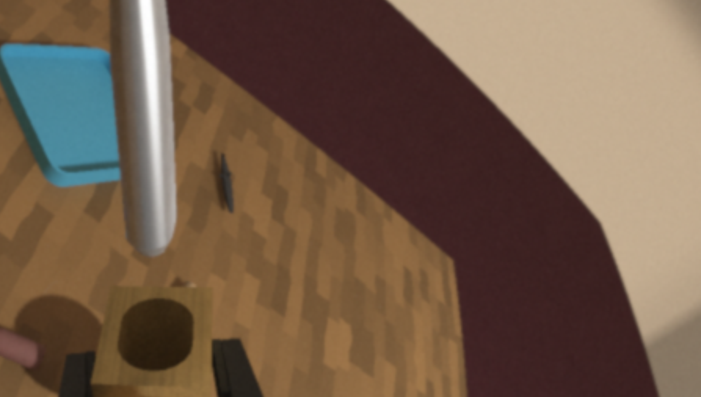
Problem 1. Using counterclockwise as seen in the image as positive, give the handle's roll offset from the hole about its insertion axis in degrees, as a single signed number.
-4
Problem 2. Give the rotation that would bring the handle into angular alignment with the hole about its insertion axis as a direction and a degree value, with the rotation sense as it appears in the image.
anticlockwise 4 deg
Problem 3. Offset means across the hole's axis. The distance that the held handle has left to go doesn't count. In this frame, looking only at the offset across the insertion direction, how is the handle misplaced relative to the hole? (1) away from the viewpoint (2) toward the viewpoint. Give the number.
1
